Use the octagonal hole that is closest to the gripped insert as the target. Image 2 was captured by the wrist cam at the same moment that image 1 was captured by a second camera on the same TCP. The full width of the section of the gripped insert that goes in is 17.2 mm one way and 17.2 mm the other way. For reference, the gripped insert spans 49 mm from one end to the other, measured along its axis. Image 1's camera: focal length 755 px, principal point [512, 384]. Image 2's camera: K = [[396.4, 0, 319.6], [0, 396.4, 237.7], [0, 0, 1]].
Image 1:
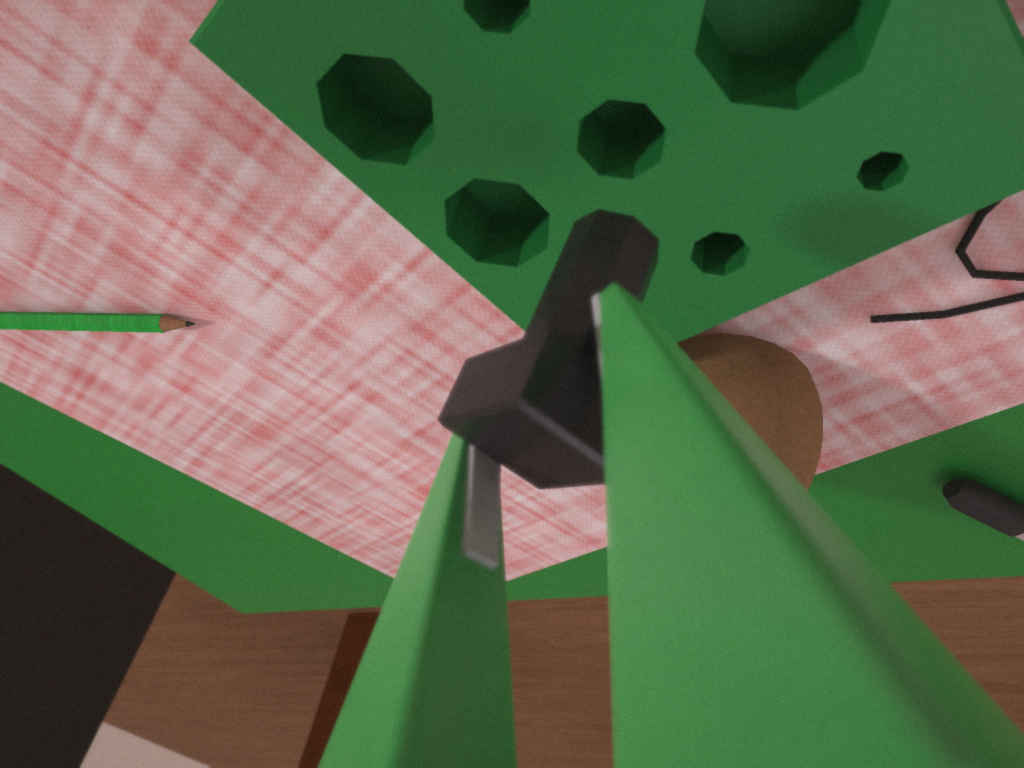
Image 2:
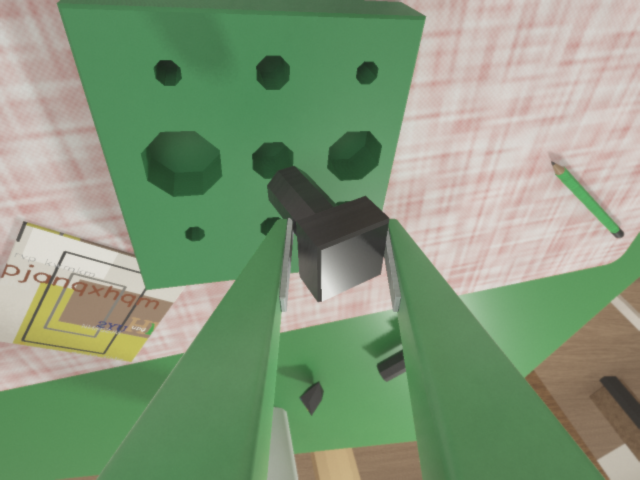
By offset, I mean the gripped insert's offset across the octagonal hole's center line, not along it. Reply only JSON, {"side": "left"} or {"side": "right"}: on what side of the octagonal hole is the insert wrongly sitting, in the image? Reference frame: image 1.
{"side": "right"}
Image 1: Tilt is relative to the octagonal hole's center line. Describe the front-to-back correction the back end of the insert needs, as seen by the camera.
Leaning toward the camera
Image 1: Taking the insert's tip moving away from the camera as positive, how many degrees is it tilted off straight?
-12°
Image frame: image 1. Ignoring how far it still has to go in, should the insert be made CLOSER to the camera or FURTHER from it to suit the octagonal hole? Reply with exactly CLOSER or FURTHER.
CLOSER
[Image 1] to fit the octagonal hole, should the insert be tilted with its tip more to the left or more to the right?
left
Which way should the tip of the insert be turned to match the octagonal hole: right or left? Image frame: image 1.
Left
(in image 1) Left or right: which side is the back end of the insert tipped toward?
Left
